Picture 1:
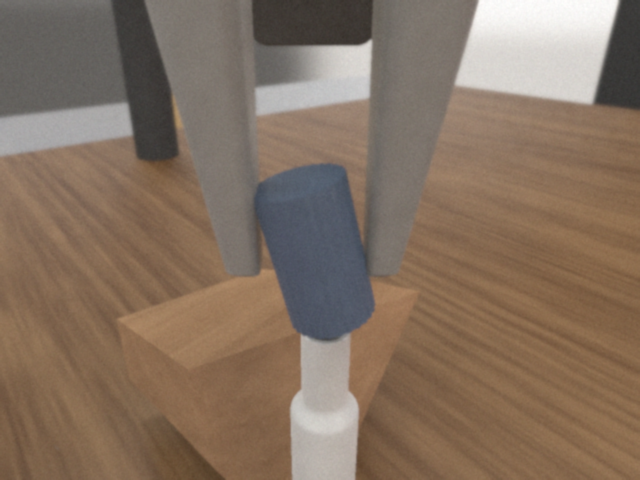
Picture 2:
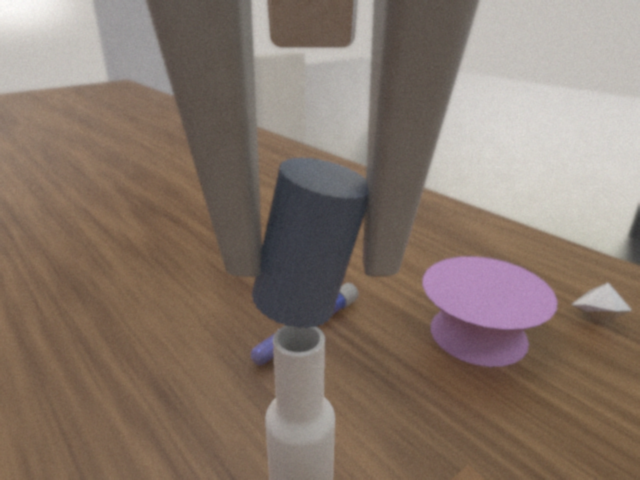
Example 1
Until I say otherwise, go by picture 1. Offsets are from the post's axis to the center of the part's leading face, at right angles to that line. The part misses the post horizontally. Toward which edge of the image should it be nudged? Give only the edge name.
left
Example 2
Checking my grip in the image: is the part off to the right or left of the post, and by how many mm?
Right, 1 mm
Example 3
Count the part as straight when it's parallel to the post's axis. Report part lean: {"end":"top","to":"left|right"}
{"end":"top","to":"left"}
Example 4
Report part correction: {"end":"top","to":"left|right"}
{"end":"top","to":"right"}
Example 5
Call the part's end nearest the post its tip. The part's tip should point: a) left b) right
a
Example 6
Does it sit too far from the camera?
No.
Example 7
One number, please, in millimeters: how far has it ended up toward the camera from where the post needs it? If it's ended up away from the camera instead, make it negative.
+3 mm
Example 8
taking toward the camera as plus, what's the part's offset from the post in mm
+3 mm
